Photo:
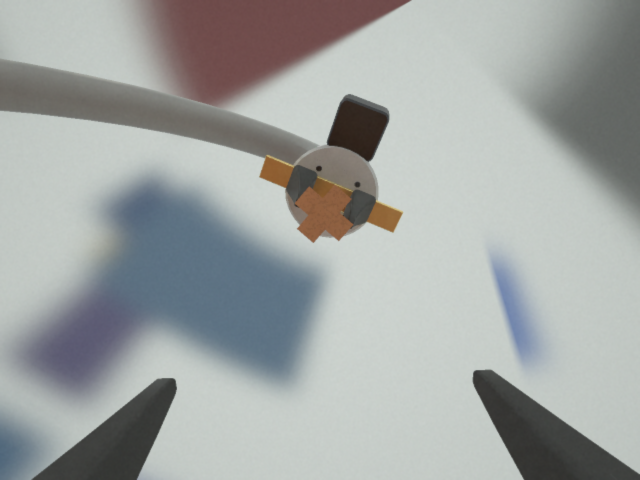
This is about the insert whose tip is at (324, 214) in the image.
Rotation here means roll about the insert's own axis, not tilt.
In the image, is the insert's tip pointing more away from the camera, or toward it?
toward
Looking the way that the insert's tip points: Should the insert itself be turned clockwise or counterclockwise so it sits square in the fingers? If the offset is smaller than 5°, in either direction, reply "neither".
clockwise
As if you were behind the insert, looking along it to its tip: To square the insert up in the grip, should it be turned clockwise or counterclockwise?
clockwise
